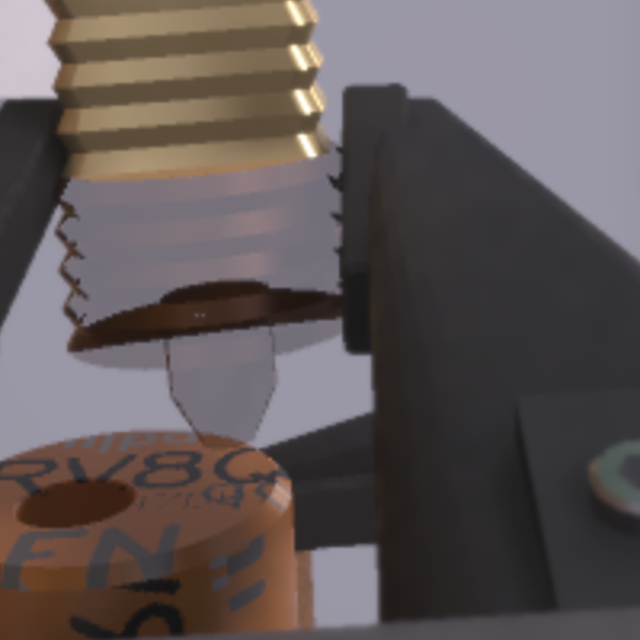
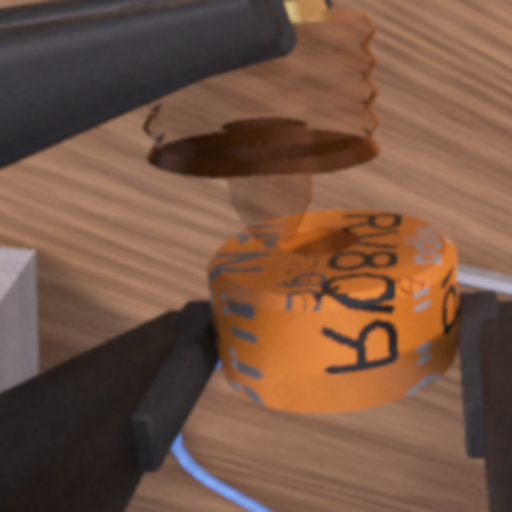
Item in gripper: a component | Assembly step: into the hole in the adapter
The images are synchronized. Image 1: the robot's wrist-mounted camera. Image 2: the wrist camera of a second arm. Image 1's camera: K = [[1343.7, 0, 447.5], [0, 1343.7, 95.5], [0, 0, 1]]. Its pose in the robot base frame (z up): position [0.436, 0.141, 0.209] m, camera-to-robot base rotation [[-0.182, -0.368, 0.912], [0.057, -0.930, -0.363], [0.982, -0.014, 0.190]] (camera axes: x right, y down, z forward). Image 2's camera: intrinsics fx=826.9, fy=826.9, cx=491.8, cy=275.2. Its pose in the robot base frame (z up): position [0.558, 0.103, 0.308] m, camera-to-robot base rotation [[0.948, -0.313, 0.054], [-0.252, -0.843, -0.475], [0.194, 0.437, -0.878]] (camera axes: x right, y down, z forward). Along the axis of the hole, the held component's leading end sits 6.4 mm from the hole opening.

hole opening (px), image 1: [75, 502]
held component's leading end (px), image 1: [228, 439]
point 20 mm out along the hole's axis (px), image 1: [61, 293]
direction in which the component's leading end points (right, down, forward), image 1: [0.08, 0.99, 0.10]
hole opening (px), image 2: [319, 240]
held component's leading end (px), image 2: [274, 236]
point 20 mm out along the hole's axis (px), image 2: [306, 99]
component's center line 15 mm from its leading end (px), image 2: [264, 114]
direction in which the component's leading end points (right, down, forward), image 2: [-0.02, 0.93, 0.37]
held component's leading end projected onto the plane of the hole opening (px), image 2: [279, 284]
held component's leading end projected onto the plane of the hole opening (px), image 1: [232, 506]
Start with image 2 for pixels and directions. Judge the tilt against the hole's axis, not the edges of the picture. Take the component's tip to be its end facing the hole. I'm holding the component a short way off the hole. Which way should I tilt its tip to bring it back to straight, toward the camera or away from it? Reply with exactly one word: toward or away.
away
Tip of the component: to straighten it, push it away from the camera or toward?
Away
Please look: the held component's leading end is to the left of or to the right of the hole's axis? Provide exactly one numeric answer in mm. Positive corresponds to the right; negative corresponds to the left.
-5.7
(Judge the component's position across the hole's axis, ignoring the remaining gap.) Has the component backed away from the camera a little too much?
No
